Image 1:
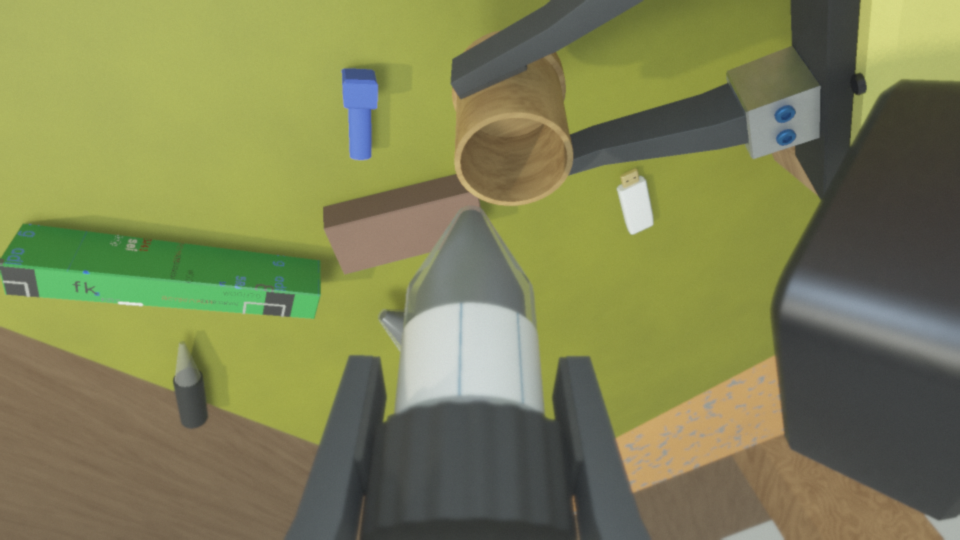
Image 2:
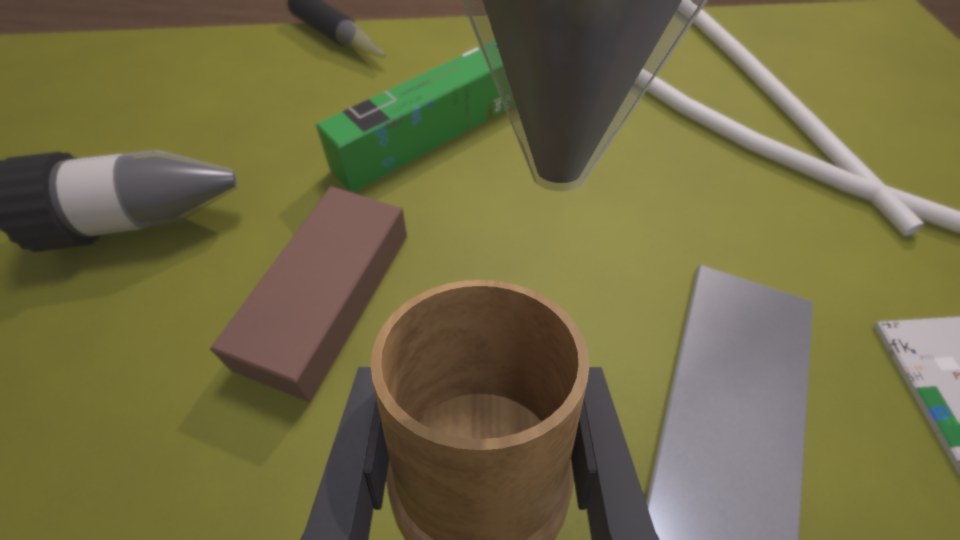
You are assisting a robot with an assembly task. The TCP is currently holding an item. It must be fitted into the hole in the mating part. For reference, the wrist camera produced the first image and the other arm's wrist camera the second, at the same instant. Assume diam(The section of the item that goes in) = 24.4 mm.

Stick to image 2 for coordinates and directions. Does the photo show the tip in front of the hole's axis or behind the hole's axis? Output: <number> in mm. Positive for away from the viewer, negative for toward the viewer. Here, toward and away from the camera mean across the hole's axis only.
8.0

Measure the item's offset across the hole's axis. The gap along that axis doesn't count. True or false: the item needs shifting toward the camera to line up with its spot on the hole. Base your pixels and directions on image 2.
True

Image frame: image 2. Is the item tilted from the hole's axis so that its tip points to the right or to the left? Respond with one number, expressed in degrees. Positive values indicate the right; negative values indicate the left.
0

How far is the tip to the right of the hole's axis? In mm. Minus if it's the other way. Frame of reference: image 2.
8.8

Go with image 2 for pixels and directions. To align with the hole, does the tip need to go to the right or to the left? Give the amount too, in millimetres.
left, 8.8 mm
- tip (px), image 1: (471, 215)
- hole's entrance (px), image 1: (513, 163)
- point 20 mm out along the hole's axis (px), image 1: (517, 219)
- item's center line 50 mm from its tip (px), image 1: (469, 441)
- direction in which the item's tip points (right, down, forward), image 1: [-0.01, -0.79, 0.62]
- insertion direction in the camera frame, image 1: [-0.01, -0.79, 0.62]
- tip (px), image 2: (558, 177)
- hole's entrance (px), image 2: (480, 351)
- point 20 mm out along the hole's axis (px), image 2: (480, 236)
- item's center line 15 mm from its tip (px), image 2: (572, 48)
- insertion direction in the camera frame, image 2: [0.00, 0.76, 0.65]
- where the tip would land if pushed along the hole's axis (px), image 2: (542, 314)
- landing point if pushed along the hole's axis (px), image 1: (471, 147)
